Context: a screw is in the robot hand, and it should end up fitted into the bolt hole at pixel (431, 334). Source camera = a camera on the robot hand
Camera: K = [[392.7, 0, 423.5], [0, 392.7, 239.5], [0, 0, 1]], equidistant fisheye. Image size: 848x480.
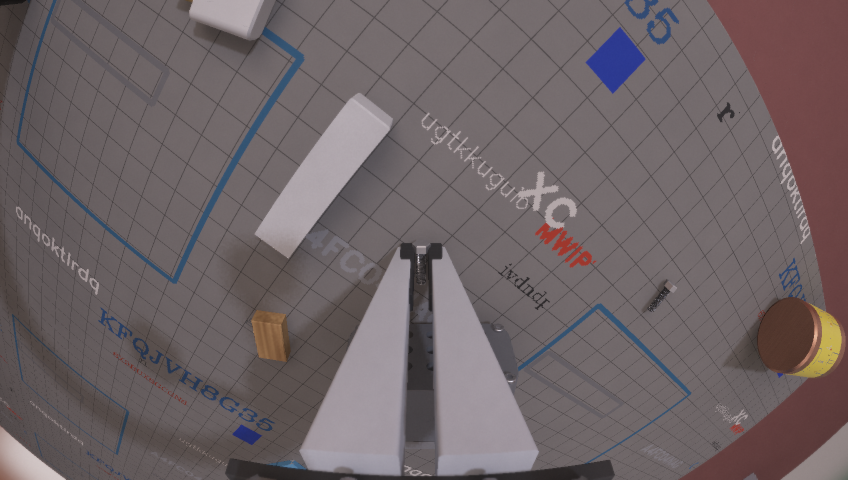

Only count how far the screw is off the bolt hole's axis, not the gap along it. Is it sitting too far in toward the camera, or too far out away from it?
Too far out away from it

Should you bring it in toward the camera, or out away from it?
In toward the camera

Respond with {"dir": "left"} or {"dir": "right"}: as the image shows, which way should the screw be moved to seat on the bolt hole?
{"dir": "right"}

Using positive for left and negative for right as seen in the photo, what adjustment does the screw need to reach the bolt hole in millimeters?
-6 mm

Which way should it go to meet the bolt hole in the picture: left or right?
Right
